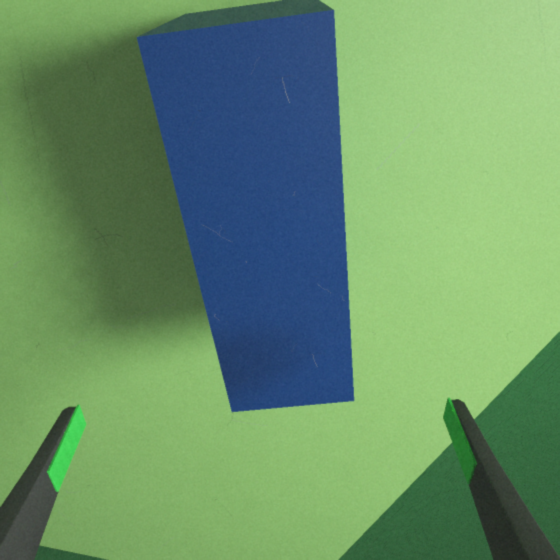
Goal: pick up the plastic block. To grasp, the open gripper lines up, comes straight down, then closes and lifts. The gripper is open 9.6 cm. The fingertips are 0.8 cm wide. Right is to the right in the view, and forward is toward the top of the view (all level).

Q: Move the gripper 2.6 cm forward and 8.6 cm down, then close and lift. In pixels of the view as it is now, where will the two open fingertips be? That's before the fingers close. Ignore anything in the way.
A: (144, 196) and (391, 191)

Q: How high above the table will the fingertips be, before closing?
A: 2.7 cm

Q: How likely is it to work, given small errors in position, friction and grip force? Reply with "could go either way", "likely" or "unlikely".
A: likely
